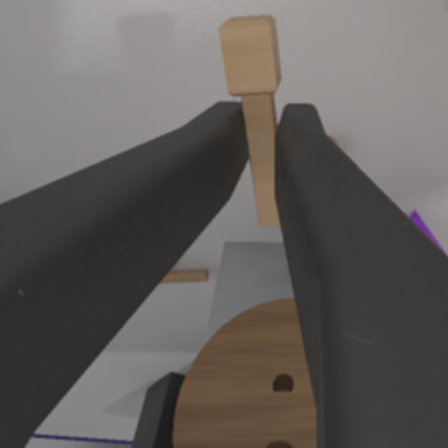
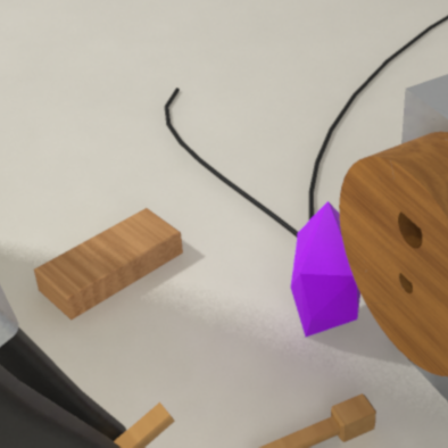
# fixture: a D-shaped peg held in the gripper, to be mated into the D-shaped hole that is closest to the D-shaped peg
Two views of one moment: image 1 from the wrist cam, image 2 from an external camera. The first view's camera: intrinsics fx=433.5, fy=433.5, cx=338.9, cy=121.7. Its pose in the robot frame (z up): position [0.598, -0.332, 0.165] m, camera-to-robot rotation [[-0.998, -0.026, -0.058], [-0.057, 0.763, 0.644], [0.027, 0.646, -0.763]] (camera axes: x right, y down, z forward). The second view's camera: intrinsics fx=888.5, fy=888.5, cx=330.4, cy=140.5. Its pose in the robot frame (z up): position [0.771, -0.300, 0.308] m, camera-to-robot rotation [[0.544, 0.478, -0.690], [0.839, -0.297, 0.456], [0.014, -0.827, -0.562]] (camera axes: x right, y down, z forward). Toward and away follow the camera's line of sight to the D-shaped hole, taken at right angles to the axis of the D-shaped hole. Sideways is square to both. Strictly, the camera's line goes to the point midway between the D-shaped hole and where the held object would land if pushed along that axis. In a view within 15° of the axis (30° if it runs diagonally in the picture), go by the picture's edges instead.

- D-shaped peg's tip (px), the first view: (273, 221)
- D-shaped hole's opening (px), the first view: (283, 384)
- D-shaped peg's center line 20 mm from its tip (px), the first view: (263, 145)
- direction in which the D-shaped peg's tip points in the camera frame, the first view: [0.05, 0.93, 0.36]
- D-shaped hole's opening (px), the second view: (405, 283)
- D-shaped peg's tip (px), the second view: (167, 411)
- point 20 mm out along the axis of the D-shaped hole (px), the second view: (355, 306)
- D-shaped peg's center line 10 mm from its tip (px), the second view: (139, 435)
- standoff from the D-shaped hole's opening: 85 mm
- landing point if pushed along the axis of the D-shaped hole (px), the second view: (405, 299)
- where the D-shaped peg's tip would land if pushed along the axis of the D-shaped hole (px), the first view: (282, 364)
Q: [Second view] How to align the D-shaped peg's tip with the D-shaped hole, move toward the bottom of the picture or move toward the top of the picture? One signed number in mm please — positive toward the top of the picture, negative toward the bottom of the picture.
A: 5
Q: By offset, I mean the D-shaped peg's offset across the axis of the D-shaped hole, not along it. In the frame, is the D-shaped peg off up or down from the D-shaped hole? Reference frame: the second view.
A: down
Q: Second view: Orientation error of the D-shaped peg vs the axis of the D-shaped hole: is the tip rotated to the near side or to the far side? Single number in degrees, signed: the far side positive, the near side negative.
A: -12
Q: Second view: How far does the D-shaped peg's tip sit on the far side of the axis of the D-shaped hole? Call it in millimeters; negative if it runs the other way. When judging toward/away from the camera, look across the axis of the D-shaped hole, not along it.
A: 5
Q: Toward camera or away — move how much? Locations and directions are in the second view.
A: 5 mm toward the camera.
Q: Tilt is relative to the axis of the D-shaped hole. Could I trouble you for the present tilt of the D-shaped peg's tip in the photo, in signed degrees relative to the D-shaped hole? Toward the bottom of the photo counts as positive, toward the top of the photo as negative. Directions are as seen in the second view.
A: -16°
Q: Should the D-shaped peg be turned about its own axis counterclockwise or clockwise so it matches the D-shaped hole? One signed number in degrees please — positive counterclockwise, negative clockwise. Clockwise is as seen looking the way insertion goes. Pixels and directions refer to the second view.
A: 0
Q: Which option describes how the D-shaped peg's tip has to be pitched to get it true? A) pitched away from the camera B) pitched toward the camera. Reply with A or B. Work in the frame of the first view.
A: A
